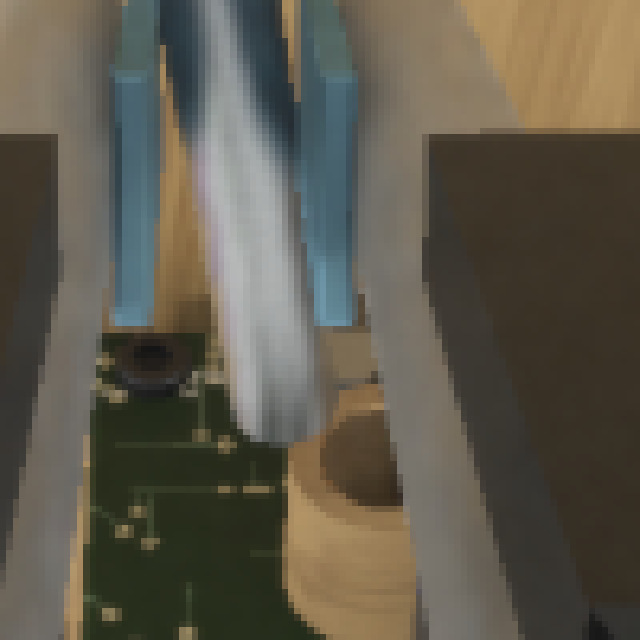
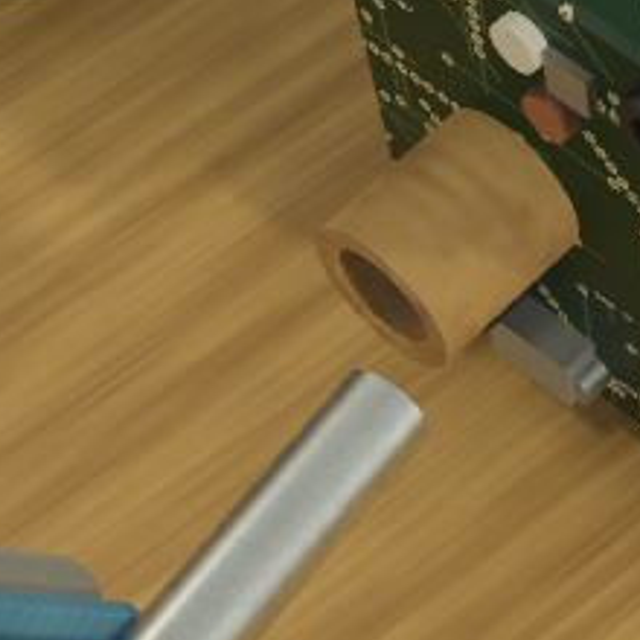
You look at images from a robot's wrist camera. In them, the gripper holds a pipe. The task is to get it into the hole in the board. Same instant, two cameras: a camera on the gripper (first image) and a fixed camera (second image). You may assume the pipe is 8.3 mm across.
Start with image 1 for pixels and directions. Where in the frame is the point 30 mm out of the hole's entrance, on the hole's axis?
(404, 189)

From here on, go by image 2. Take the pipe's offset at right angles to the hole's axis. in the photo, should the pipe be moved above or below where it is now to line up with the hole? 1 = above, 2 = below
1

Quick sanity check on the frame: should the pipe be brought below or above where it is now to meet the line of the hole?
Above

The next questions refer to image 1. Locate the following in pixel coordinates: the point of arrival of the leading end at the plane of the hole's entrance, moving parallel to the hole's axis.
(283, 459)

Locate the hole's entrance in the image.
(383, 455)

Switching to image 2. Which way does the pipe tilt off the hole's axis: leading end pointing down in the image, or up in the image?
up

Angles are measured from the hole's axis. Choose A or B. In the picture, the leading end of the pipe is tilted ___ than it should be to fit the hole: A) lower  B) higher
B

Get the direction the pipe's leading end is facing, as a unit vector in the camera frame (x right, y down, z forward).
[0.52, -0.74, 0.42]

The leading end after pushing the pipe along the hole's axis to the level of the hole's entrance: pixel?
(449, 349)

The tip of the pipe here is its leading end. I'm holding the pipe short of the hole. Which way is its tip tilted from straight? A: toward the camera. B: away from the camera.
B

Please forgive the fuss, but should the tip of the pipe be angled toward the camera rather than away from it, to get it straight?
Yes

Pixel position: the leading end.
(389, 405)

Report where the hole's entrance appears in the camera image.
(380, 299)

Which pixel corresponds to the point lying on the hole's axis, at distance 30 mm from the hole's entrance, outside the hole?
(111, 541)

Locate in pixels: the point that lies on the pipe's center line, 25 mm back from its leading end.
(192, 636)

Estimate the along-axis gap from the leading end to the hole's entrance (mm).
7.1 mm

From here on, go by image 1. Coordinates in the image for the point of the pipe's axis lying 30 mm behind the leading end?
(238, 125)

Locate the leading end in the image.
(285, 402)

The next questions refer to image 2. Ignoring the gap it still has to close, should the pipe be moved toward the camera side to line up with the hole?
No

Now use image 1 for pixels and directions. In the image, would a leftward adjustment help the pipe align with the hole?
No
